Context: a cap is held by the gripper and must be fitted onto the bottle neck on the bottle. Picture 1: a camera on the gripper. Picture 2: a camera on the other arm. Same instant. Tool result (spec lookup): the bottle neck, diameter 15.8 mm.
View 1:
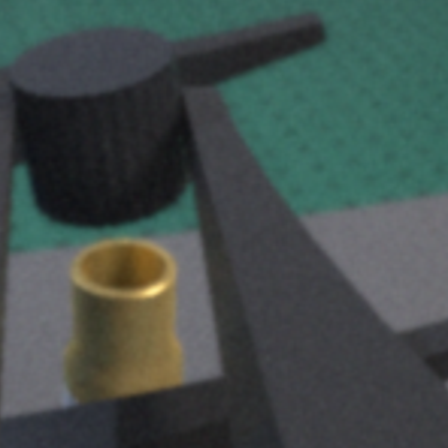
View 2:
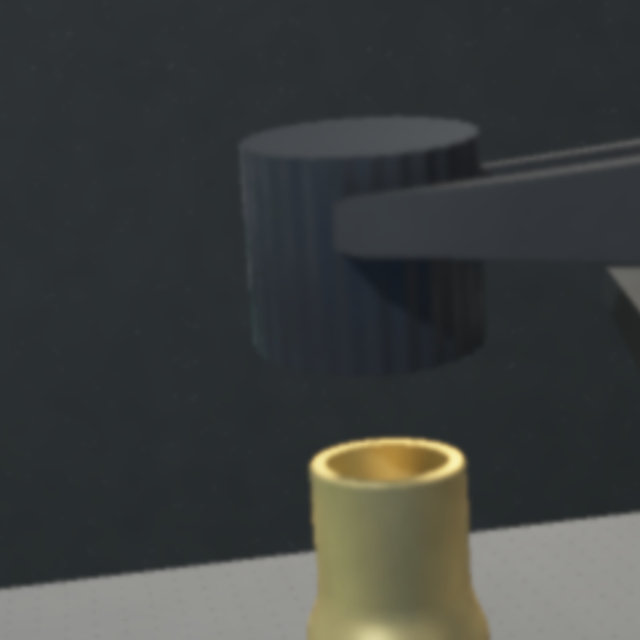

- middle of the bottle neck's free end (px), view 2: (387, 460)
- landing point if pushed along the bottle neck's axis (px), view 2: (377, 465)
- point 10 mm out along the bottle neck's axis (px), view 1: (123, 209)
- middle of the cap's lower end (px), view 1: (111, 186)
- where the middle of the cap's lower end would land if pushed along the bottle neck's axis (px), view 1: (111, 262)
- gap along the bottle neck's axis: 13.3 mm
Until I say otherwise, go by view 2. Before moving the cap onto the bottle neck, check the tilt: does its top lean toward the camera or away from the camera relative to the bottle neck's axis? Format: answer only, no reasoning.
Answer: toward
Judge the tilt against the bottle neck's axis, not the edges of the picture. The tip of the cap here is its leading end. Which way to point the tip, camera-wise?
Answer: Toward the camera.
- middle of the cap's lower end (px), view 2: (369, 336)
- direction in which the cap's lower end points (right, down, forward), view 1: [0.16, 0.92, 0.35]
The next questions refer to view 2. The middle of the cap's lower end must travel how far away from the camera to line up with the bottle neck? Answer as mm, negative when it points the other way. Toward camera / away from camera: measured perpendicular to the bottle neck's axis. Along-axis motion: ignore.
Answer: 1.8
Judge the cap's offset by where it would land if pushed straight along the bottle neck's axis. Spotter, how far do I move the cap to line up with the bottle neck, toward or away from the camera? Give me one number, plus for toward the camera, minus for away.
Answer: -1.8 mm
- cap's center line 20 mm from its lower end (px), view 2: (358, 141)
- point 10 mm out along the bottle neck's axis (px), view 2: (381, 364)
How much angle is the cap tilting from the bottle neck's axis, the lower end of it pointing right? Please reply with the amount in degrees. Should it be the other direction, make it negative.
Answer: 0
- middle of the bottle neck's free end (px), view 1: (123, 266)
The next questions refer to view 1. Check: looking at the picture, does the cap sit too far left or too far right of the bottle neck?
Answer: Too far left
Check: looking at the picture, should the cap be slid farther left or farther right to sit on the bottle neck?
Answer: Farther right
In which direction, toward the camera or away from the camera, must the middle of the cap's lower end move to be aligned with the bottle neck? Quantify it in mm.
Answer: toward, 1.1 mm
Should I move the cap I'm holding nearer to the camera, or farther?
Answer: I should move it nearer.
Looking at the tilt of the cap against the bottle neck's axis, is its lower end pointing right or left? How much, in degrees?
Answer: right, 8°
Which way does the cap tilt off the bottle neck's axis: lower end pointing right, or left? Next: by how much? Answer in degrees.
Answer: right, 8°
